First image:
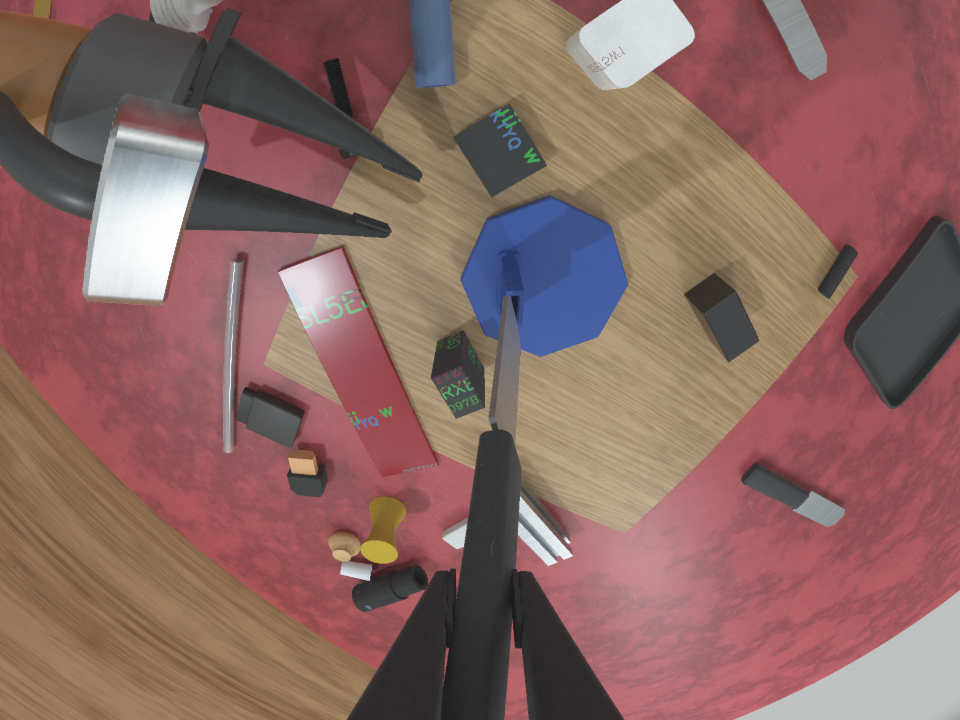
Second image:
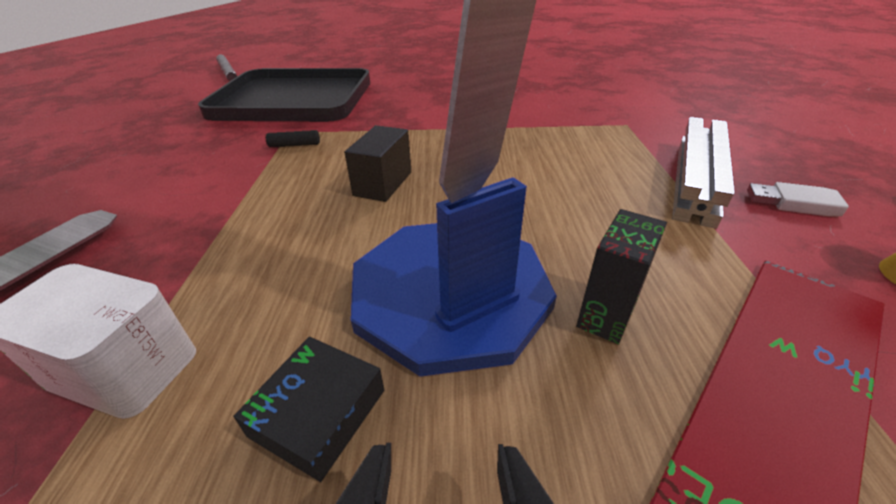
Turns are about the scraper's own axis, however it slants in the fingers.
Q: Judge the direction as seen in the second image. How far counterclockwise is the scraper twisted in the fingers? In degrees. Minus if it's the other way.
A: 15
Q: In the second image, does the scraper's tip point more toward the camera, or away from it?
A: Away
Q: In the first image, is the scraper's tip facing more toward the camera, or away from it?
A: Away
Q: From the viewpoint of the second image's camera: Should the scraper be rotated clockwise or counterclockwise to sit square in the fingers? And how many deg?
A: Clockwise, 15°
